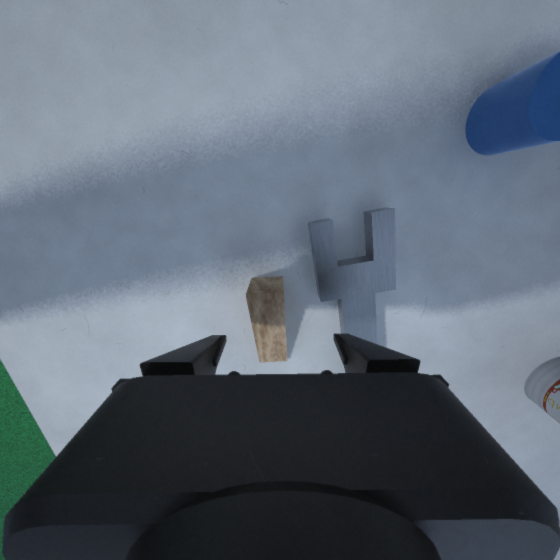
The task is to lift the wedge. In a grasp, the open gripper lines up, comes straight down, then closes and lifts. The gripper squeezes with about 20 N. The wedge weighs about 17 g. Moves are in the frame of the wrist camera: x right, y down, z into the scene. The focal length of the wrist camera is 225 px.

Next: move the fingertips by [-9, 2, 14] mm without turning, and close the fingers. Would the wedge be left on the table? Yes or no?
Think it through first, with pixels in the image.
Open fingertips: [217, 334] and [314, 333]
Their height above the table: 26 mm
Way in: clear.
Between the pads: nothing. They close 6 mm short of it.
Answer: Yes

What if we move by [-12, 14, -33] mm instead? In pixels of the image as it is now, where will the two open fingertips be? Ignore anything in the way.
[182, 387] and [324, 385]
